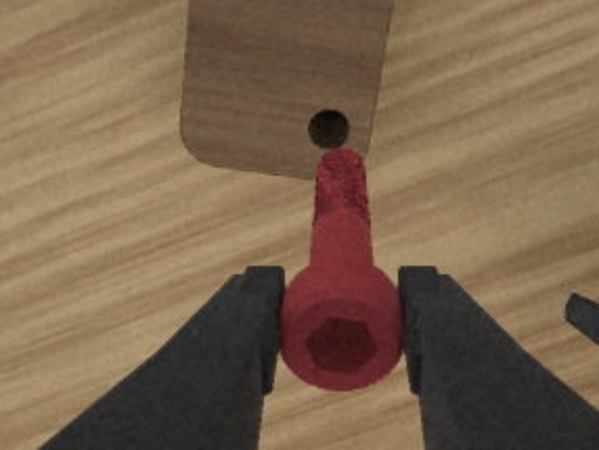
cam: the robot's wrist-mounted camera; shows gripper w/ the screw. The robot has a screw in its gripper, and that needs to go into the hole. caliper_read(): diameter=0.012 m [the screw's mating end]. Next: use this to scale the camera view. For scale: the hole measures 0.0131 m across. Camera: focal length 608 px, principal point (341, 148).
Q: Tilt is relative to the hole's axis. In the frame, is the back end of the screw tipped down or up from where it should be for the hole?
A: down
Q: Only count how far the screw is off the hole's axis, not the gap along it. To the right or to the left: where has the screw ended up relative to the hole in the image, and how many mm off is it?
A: To the right, 3 mm
